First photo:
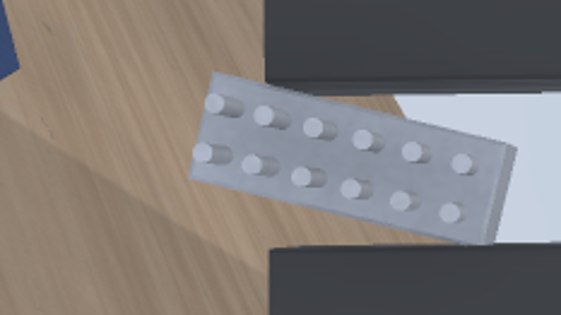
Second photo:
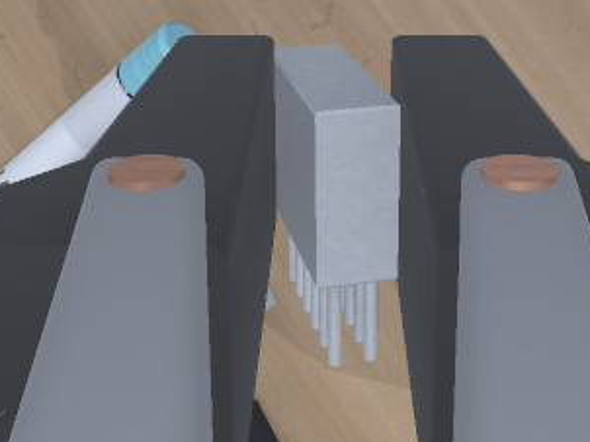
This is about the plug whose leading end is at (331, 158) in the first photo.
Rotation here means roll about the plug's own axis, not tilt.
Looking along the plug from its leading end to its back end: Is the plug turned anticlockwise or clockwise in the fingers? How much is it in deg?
Clockwise, 14 degrees

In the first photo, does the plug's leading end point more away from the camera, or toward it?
Toward
